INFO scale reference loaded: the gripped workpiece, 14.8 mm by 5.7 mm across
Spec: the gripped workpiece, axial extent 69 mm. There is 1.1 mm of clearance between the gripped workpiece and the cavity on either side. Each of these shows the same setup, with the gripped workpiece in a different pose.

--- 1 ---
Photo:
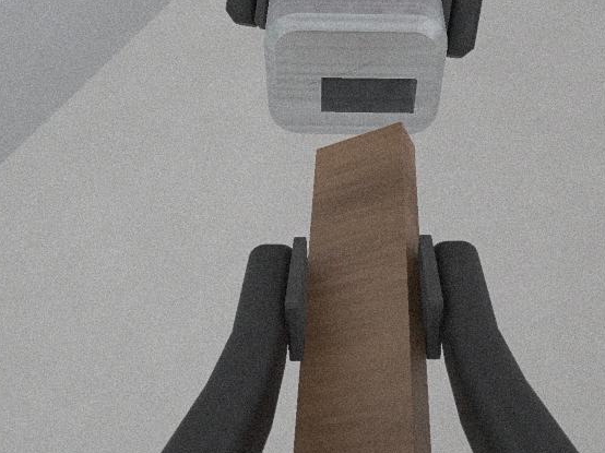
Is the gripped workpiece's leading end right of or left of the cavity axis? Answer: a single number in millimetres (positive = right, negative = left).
-0.8
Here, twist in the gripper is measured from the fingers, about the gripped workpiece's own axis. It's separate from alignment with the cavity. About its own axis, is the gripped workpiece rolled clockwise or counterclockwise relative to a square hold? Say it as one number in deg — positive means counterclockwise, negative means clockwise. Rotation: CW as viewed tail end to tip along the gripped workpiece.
23.5
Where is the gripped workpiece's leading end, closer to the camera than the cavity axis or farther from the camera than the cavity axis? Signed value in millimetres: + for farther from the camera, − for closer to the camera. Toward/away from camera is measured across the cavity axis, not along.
-3.3
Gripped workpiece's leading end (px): (365, 147)
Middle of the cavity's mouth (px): (368, 95)

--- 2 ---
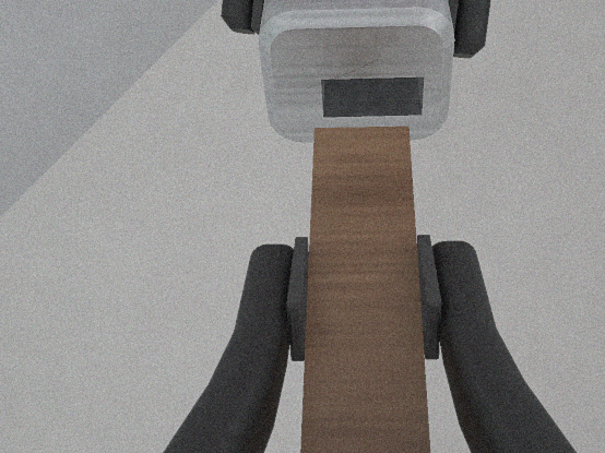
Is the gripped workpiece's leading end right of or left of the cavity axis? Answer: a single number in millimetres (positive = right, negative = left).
-2.0
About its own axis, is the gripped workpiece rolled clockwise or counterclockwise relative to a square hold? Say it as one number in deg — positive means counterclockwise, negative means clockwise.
0.0
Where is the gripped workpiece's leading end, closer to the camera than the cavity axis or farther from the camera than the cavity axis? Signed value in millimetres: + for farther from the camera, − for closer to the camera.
0.4
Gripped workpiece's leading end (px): (361, 139)
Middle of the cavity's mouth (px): (372, 97)
